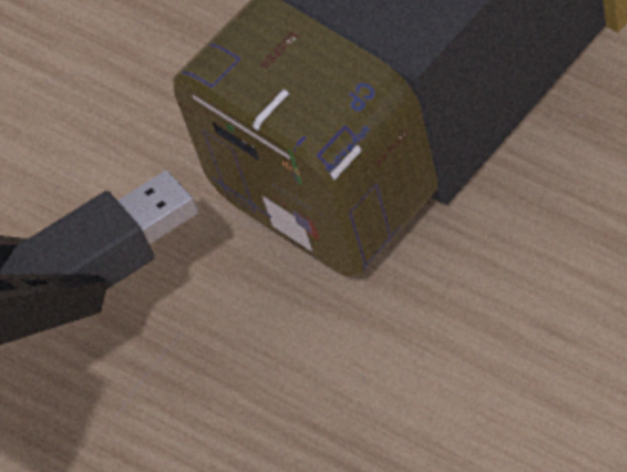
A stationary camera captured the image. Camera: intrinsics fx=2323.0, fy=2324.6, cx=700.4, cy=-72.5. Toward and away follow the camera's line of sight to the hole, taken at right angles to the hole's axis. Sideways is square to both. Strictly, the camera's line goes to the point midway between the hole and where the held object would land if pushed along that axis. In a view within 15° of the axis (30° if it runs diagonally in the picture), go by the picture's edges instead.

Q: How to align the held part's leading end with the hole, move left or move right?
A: Right

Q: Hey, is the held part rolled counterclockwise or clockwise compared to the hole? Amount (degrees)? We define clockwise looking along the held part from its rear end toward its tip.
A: Counterclockwise, 16°

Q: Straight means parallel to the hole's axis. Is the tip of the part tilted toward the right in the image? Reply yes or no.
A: yes

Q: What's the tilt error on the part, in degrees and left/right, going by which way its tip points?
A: 14° right
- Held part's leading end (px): (183, 190)
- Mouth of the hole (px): (235, 141)
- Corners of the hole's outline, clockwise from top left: (211, 120), (255, 148), (260, 161), (215, 133)
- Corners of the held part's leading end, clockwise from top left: (166, 168), (192, 197), (200, 212), (174, 184)
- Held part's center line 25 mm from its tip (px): (75, 259)
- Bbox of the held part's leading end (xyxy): [166, 168, 200, 212]
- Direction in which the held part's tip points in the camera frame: [0.78, -0.50, 0.38]
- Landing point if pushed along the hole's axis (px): (233, 138)
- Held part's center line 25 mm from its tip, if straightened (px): (97, 280)
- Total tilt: 16°
